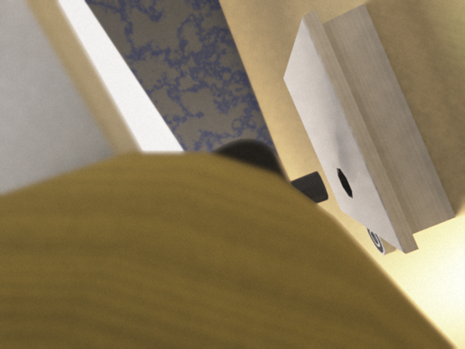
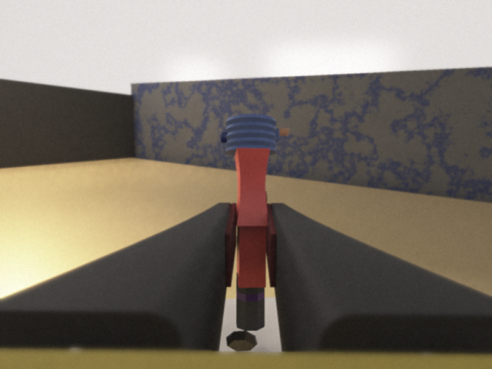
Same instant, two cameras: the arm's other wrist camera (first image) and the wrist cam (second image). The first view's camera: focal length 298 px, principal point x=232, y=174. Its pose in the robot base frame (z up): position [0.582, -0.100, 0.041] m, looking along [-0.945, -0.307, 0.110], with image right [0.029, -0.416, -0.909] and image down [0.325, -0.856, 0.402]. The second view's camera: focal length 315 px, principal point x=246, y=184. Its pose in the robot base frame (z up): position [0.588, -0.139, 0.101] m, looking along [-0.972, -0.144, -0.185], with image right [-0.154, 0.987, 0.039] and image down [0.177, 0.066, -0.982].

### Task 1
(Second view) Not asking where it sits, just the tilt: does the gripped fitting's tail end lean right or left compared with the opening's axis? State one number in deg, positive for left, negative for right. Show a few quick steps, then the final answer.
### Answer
Leading end at x=250, y=325
50 mm back along its center line: x=250, y=196
If it were straight, that would be at x=255, y=199
The difference has a component of 5.2 px left
At about 2.66 px/mm, that's 5.2 / 2.66 = 2.0 mm
Its tail end leans asin(2.0 / 50) = 2° that way, so its leading end points right
Final answer: 2
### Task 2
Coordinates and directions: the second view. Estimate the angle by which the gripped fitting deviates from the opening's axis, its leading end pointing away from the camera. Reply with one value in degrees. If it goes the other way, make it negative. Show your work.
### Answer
If it were straight, the gripped fitting would be seen about 55° from end-on
It's seen about 69° from end-on
Its tail end leans 69 - 55 = 14° farther from the camera, so its leading end points closer to the camera
Final answer: -14
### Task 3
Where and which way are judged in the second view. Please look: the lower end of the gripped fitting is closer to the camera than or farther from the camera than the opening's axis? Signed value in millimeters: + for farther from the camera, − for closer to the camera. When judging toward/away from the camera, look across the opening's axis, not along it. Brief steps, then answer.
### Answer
The second view: leading end at x=250, y=325, opening at x=241, y=340
The first view: leading end at x=323, y=184, opening at x=344, y=182
Let g be the gap along the axis, d the offset away from the second view's camera, and s the offset to the right in the second view
s ≈ 3.1 mm
In the second view it looks 5.3 mm out along the axis: 0.8 g + 0.6 d - 0.01 s = 5.3
In the first view it looks 7.1 mm out along the axis: 0.98 g + 0.19 d - 0.07 s = 7.1
Solving: g = 7.7 mm, d = -1.4 mm
Final answer: -1.4
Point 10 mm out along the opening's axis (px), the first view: x=319, y=193
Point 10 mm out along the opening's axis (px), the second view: x=242, y=317
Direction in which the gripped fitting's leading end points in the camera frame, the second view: [-0.01, 1.00, -0.06]
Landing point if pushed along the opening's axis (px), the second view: x=249, y=343
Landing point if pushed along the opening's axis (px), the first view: x=342, y=176
